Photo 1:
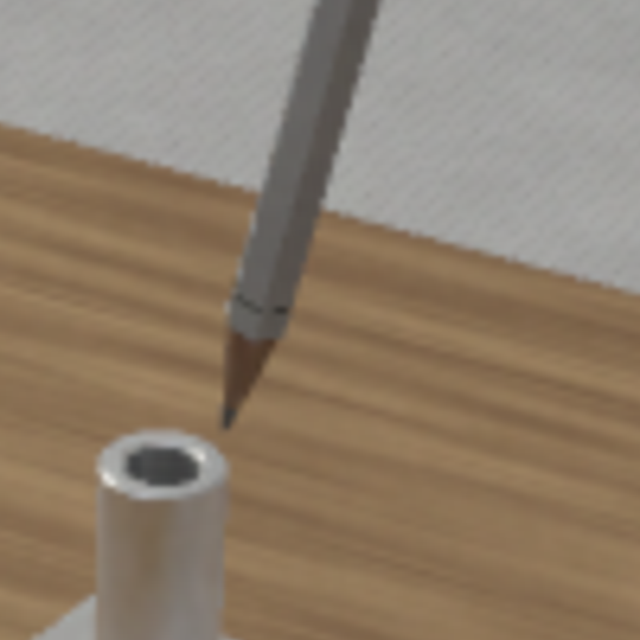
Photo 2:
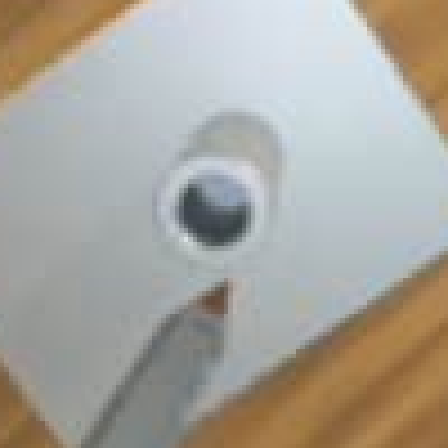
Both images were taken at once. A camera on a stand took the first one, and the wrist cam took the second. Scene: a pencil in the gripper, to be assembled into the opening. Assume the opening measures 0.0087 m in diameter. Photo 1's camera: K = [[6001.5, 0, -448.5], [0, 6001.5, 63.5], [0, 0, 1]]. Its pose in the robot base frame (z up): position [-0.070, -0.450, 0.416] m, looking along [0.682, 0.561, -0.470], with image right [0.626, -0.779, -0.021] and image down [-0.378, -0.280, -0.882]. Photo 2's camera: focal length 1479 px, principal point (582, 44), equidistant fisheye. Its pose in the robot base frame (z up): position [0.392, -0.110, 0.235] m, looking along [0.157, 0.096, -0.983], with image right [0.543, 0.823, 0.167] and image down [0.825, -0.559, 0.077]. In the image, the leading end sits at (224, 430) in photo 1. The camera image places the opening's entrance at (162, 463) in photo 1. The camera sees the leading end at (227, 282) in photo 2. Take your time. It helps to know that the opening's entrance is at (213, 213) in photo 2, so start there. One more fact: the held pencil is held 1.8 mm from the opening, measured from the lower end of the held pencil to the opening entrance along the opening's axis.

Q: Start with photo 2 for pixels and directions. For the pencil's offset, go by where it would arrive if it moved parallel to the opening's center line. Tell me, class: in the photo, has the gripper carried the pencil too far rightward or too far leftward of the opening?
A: It has carried it too far rightward.

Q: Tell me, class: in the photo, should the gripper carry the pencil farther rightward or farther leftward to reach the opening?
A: It should carry it farther leftward.

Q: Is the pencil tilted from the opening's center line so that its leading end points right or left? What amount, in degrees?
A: 10 deg right

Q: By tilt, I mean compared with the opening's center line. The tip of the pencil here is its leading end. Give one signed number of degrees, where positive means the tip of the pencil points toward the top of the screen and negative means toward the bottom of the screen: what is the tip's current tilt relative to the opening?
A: 8

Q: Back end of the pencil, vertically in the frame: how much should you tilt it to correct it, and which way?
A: 8°, up

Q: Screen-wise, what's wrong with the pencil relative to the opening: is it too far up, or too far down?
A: It's too far down on the screen.

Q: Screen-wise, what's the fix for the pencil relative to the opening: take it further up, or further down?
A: Take it further up on the screen.
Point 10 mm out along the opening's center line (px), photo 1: (165, 386)
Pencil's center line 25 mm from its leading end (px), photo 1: (275, 252)
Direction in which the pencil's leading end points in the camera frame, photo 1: [-0.16, 0.81, 0.56]
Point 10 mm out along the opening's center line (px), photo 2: (206, 230)
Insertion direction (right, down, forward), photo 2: [-0.17, -0.08, 0.98]
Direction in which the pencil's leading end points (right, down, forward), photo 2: [0.00, -0.21, 0.98]
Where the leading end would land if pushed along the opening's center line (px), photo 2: (228, 278)
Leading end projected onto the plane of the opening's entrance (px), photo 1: (224, 443)
